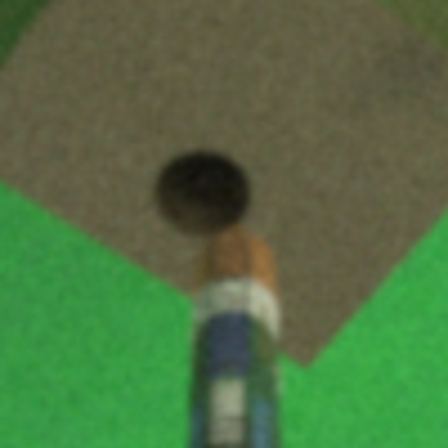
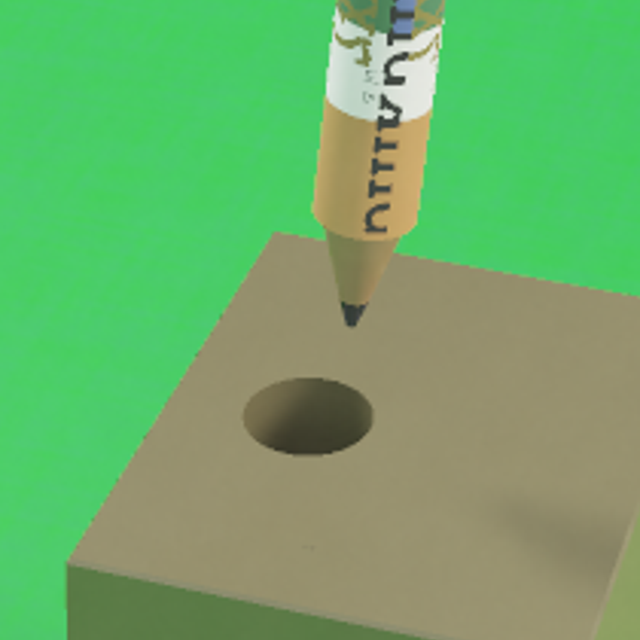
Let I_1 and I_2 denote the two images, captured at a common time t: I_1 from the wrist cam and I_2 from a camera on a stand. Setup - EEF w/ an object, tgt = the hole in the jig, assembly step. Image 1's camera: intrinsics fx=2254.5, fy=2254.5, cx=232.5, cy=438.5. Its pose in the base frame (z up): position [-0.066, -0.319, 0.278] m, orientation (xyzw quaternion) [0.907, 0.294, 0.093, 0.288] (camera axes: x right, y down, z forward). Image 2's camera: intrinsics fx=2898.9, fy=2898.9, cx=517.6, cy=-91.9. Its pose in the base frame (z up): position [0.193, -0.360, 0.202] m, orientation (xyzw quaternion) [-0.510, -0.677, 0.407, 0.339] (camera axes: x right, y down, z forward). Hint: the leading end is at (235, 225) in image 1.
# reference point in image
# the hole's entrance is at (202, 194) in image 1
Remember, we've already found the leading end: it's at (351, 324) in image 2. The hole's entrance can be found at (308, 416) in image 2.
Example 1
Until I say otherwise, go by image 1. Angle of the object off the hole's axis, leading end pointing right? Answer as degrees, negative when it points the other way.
0
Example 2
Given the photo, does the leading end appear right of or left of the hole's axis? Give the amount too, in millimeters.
3.6 mm right
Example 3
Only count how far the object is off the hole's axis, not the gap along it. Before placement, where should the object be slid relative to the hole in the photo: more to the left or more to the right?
It should be slid more to the left.
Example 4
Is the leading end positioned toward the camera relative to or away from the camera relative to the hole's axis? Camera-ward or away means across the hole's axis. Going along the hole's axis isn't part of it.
toward
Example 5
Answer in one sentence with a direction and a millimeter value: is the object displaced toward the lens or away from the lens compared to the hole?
It is displaced 2.4 mm toward the lens.
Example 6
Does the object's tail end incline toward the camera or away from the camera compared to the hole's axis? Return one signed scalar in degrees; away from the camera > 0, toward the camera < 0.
-5
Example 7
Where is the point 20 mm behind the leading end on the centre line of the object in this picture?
(234, 309)
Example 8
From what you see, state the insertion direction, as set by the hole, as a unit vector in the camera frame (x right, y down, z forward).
[0.00, -0.58, 0.82]
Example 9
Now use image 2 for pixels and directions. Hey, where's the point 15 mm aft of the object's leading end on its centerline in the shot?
(370, 164)
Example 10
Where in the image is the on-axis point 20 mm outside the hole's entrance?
(311, 212)
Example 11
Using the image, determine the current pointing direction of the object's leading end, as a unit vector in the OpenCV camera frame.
[-0.13, 0.91, 0.40]
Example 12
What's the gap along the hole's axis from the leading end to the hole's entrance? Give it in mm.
11.0 mm
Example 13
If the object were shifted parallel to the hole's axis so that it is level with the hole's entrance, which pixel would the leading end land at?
(348, 435)
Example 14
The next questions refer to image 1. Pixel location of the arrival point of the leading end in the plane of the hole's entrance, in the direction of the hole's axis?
(234, 175)
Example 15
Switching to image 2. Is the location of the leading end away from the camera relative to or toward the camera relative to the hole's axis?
toward
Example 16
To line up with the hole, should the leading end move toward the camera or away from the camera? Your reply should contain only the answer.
away
